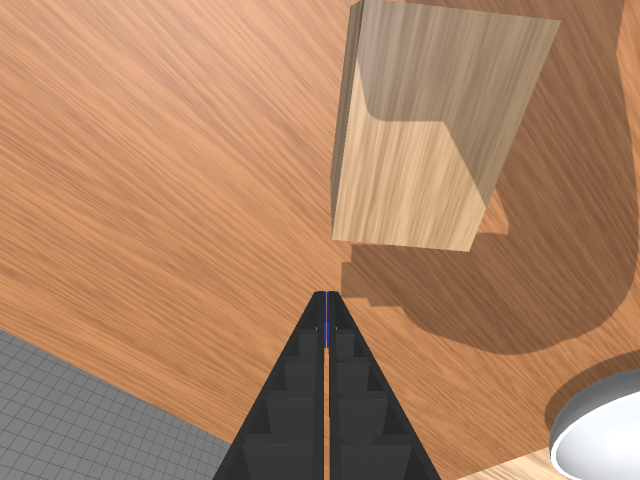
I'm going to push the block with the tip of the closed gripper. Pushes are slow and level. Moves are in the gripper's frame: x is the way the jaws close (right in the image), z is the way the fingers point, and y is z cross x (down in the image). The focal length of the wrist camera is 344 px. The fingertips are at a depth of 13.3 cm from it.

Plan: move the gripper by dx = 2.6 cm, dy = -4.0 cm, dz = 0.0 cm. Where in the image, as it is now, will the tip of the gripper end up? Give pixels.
[406, 210]

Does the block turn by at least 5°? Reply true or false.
true

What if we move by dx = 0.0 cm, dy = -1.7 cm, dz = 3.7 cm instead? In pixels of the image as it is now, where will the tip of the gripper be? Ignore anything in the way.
[326, 217]

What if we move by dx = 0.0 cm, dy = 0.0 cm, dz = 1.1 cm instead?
[326, 285]

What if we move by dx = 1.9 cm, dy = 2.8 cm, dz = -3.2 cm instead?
[381, 427]

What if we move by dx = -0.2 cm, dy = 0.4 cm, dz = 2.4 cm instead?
[321, 274]

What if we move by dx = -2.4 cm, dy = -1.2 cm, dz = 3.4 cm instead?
[274, 230]

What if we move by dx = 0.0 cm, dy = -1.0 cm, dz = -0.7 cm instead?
[326, 297]

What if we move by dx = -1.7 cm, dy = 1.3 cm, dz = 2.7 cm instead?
[290, 284]
